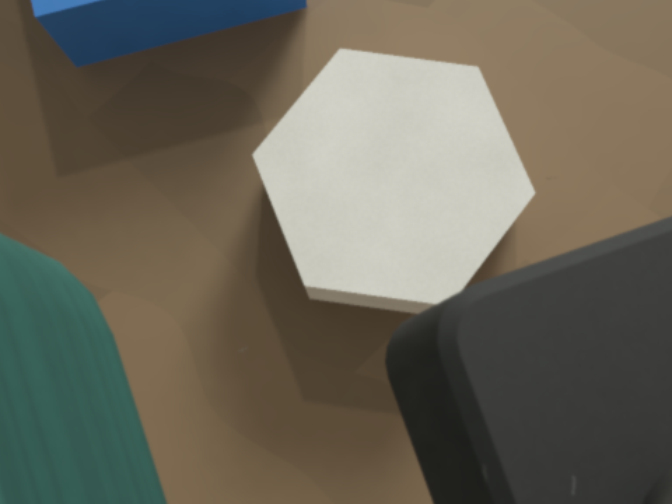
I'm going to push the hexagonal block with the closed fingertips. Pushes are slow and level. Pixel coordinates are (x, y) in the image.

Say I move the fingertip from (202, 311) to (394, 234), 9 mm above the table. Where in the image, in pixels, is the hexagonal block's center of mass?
(390, 186)

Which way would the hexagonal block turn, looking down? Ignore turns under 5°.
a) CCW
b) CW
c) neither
a
